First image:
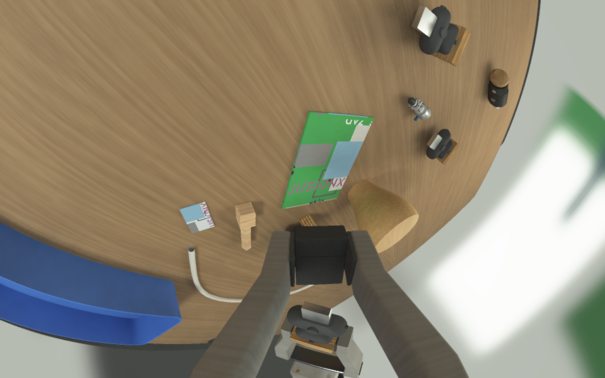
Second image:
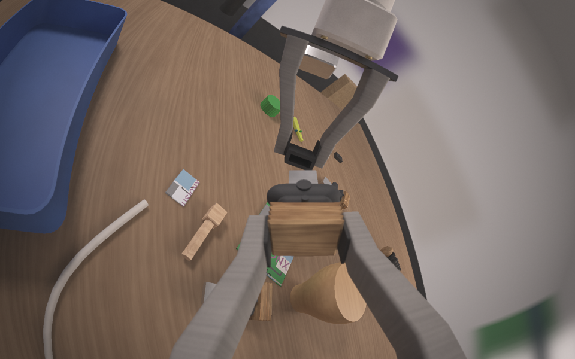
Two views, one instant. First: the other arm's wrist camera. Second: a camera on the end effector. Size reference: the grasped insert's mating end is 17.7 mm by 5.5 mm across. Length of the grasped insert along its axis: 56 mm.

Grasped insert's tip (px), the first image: (316, 308)
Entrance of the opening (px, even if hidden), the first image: (318, 276)
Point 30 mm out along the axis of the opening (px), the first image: (316, 310)
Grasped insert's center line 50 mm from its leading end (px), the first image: (316, 331)
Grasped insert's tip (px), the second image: (302, 173)
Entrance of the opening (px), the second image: (300, 161)
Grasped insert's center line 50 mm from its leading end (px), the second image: (304, 232)
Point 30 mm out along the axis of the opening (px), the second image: (302, 174)
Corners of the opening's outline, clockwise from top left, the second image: (290, 153), (312, 161), (309, 168), (288, 160)
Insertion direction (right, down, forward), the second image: [0.00, -0.37, 0.93]
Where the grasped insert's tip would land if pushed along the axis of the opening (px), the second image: (300, 161)
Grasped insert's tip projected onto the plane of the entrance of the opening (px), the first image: (318, 276)
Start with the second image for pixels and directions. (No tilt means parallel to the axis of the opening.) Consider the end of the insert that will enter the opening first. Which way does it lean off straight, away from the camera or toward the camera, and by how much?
Toward the camera, 14°
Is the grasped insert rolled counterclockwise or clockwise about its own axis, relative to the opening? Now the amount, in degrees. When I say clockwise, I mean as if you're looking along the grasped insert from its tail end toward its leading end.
Counterclockwise, 22°
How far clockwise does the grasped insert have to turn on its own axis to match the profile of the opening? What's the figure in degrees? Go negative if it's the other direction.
22
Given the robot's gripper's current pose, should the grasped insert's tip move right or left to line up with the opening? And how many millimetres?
0.0 mm
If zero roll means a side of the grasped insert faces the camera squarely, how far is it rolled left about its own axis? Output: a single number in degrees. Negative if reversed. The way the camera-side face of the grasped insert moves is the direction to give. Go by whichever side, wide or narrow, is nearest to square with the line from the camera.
-3
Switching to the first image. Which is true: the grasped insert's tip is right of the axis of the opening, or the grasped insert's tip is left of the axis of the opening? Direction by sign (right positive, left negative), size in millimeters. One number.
0.0
